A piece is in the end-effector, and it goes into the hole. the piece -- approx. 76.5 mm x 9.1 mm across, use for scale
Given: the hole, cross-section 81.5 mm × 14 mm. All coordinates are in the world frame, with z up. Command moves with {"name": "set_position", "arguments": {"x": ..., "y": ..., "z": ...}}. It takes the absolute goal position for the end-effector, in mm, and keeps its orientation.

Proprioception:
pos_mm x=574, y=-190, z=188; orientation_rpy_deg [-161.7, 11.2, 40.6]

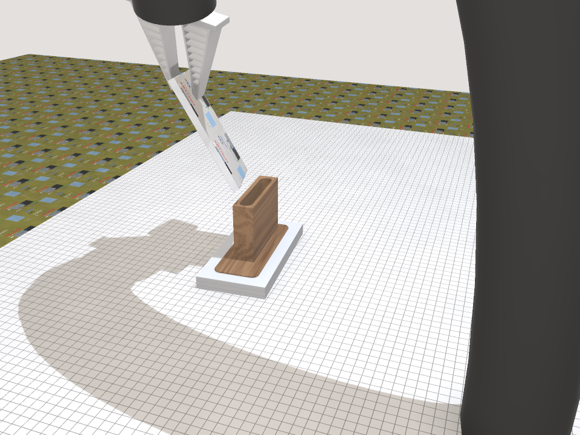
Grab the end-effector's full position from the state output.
x=574, y=-190, z=188
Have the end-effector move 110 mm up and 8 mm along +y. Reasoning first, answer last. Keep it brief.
Now at x=574, y=-190, z=188
Move by x=0, y=8, z=110
x: 574 + 0 = 574
y: -190 + 8 = -182
z: 188 + 110 = 298
Answer: {"name": "set_position", "arguments": {"x": 574, "y": -182, "z": 298}}
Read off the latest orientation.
[-161.7, 11.2, 40.6]
